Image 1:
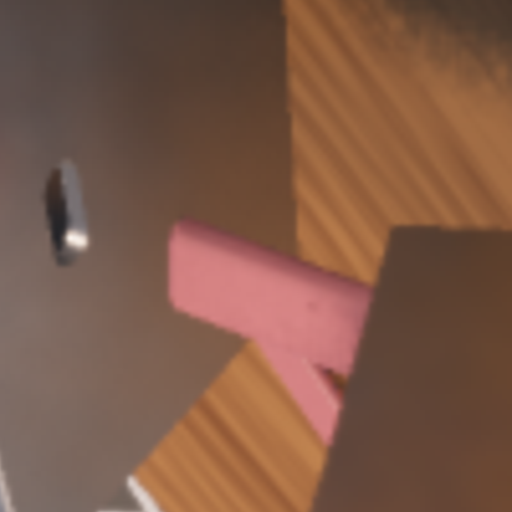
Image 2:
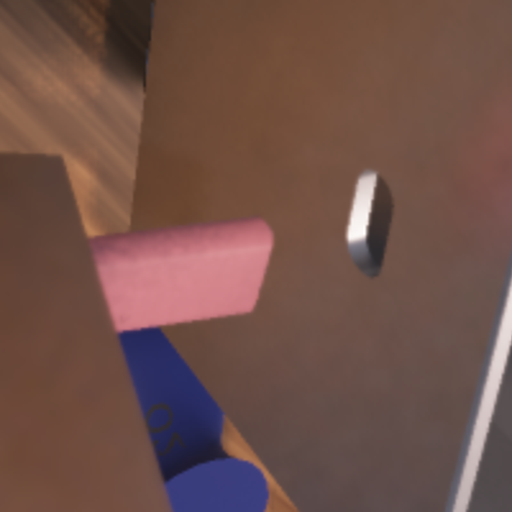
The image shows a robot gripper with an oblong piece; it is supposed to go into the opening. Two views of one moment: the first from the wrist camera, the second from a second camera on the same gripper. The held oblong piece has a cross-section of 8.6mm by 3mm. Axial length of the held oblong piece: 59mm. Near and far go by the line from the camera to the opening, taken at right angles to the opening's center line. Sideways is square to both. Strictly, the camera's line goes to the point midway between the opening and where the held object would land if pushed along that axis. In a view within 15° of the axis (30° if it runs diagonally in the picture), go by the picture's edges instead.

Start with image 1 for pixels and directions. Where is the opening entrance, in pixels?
[66, 215]
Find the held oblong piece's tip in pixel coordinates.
[176, 260]
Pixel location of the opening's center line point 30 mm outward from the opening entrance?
[402, 342]
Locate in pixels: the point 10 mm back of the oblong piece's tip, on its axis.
[294, 306]
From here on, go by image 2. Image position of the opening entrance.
[370, 224]
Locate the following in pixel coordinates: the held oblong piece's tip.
[258, 263]
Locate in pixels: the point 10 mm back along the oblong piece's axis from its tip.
[144, 279]
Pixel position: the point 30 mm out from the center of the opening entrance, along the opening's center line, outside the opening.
[38, 318]
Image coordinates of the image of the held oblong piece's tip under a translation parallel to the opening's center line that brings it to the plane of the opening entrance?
[372, 230]
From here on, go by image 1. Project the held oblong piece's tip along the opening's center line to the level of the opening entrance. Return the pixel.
[62, 214]
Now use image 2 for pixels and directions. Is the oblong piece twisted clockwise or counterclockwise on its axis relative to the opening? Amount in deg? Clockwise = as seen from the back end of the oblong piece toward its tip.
Clockwise, 2°
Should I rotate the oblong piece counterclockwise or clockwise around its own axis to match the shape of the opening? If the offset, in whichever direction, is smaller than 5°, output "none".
none
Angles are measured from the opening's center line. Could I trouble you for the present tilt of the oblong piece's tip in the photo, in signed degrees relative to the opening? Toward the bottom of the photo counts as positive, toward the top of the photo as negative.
+7°
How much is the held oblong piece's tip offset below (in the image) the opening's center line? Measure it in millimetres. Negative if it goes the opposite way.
0.6
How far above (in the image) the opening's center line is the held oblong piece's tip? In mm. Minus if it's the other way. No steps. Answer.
-0.6
